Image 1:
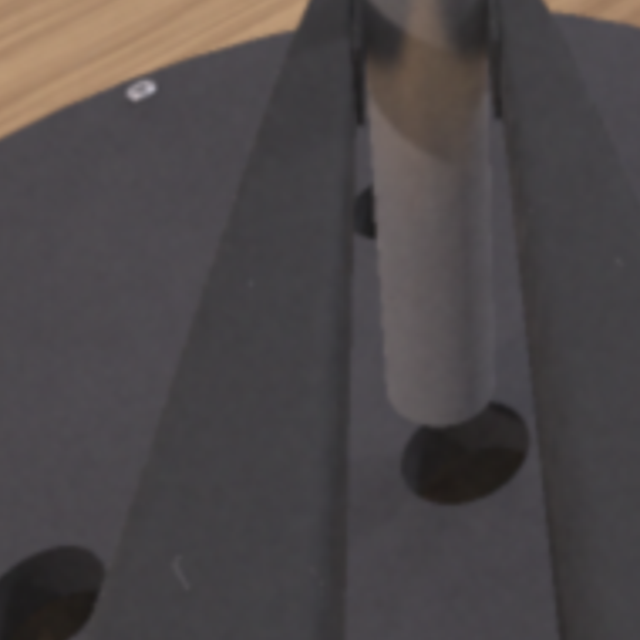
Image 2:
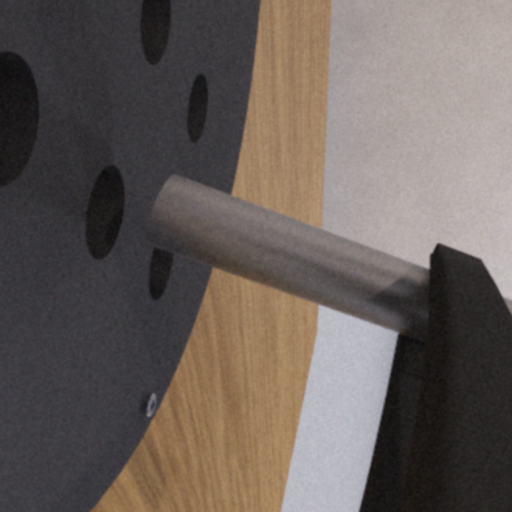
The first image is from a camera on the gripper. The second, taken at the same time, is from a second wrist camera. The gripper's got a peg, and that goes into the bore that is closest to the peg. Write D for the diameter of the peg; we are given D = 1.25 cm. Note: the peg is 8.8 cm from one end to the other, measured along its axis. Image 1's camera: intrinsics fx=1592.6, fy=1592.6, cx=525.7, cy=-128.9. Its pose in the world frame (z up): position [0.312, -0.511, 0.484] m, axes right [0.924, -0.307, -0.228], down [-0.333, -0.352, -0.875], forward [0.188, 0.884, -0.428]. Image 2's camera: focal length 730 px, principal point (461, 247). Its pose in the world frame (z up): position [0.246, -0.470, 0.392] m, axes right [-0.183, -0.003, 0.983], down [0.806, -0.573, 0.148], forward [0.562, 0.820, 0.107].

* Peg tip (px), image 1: (440, 385)
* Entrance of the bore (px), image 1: (465, 451)
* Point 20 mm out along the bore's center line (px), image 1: (421, 321)
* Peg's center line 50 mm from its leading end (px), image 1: (424, 13)
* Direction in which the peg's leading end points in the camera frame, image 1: [0.01, 0.90, 0.44]
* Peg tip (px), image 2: (161, 209)
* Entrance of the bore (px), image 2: (106, 212)
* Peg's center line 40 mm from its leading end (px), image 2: (387, 291)
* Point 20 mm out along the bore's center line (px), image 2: (232, 231)
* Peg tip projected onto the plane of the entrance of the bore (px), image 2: (113, 202)
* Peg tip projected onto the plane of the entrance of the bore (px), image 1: (457, 433)
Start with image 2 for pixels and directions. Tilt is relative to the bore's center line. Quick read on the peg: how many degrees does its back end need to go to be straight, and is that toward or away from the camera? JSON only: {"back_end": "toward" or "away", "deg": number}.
{"back_end": "toward", "deg": 4}
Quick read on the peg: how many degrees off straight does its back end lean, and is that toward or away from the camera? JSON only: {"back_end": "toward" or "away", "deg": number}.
{"back_end": "away", "deg": 4}
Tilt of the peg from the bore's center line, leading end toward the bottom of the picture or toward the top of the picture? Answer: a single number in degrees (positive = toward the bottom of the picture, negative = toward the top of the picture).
-12
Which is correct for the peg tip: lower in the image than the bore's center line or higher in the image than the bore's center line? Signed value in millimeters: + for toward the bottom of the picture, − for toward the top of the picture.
-1.9
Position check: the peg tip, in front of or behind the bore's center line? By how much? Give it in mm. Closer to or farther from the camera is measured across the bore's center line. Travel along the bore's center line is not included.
Behind, 2.5 mm
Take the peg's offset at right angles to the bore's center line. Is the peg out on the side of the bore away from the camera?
Yes
